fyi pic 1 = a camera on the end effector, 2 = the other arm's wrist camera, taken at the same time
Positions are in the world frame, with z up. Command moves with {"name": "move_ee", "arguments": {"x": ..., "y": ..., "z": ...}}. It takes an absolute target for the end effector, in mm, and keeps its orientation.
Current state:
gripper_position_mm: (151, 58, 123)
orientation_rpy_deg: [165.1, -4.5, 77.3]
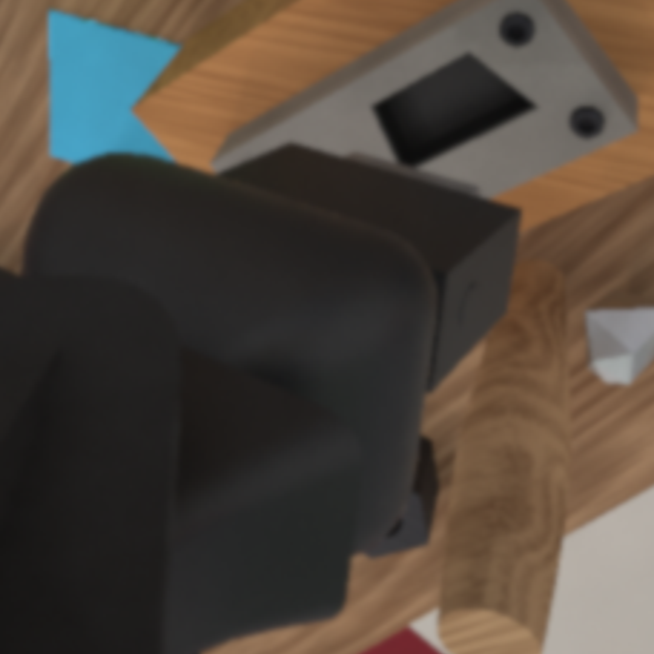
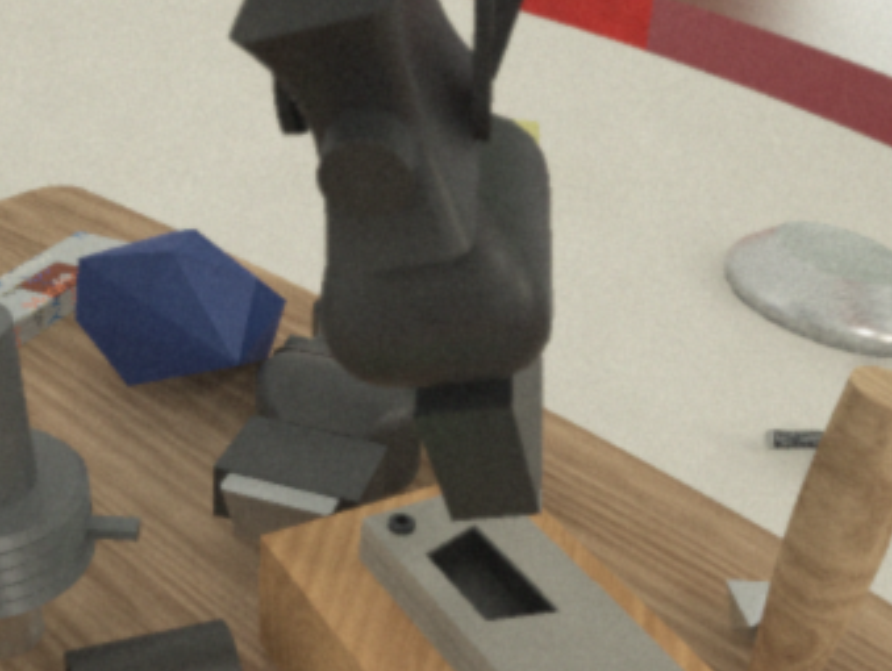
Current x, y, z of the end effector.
(151, 58, 123)
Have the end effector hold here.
{"name": "move_ee", "arguments": {"x": 151, "y": 58, "z": 123}}
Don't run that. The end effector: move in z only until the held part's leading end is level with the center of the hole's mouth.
{"name": "move_ee", "arguments": {"x": 151, "y": 58, "z": 97}}
